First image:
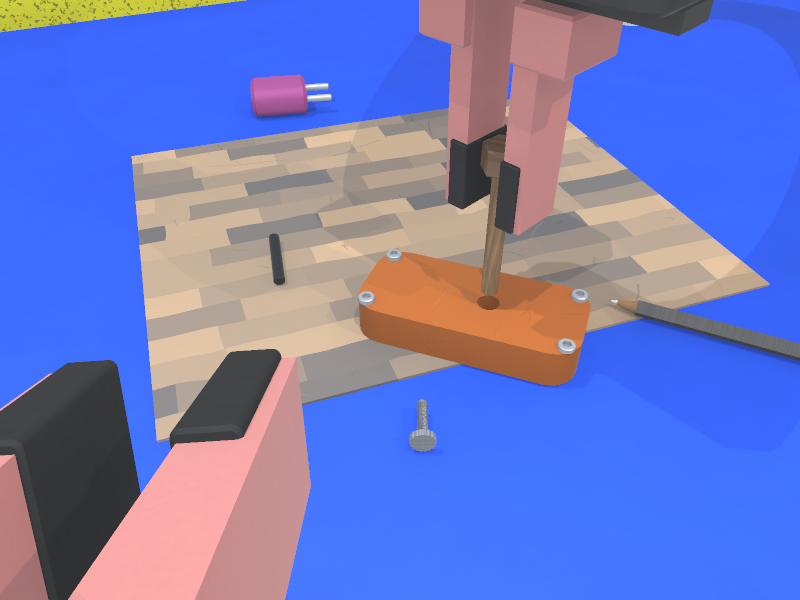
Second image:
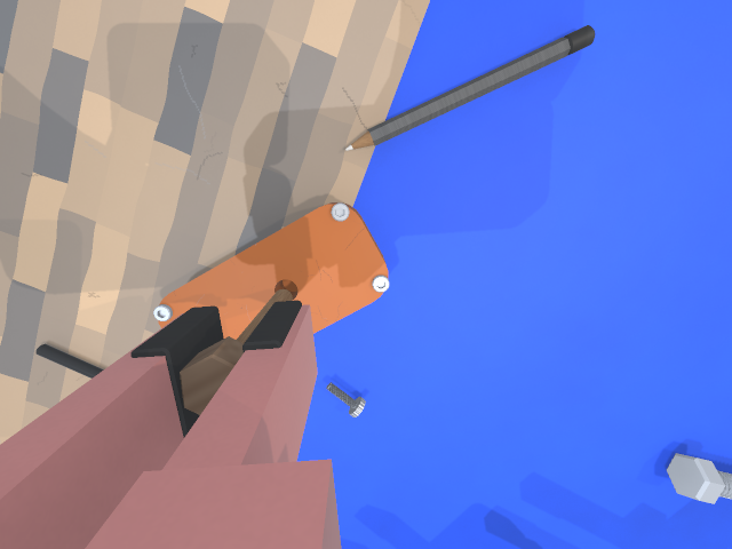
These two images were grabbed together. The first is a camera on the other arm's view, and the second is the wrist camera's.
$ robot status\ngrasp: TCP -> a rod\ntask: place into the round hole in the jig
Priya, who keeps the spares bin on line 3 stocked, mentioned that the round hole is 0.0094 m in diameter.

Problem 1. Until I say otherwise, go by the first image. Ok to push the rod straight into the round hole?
Yes. It's lined up and straight, so slide it straight in.
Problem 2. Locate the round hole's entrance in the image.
(488, 302)
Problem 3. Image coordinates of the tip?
(489, 290)
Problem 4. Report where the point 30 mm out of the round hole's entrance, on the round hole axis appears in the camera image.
(494, 243)
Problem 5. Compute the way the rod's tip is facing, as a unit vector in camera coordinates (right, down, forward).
[0.00, 0.77, 0.64]
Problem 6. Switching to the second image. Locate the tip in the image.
(283, 297)
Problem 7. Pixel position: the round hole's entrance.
(286, 290)
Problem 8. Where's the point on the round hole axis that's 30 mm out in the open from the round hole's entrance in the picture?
(266, 316)
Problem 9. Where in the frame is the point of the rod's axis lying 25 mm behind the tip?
(266, 321)
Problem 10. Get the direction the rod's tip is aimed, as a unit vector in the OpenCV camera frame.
[-0.01, -0.23, 0.97]
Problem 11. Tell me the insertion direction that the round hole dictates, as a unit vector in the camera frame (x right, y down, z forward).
[-0.01, -0.23, 0.97]
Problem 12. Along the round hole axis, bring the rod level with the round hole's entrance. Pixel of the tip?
(287, 292)
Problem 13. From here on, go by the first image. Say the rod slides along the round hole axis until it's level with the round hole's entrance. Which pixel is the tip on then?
(488, 303)
